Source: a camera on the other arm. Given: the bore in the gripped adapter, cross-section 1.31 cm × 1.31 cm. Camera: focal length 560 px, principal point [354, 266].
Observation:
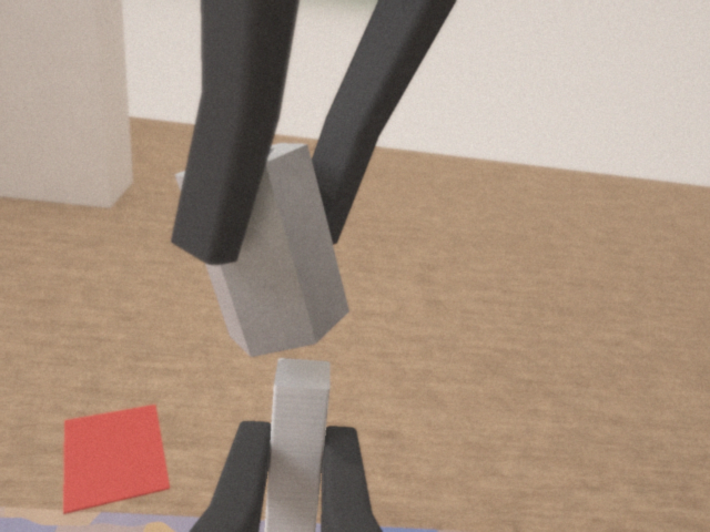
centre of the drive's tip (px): [303, 373]
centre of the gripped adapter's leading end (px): [289, 325]
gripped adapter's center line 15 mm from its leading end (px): [271, 264]
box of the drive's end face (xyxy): [273, 357, 330, 389]
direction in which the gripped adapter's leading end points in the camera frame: [0.22, 0.91, 0.34]
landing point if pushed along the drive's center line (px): [286, 372]
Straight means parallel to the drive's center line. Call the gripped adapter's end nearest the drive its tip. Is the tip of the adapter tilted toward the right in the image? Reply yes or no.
yes
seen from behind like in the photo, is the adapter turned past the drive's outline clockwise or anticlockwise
clockwise
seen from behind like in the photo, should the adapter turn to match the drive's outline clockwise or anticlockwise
anticlockwise
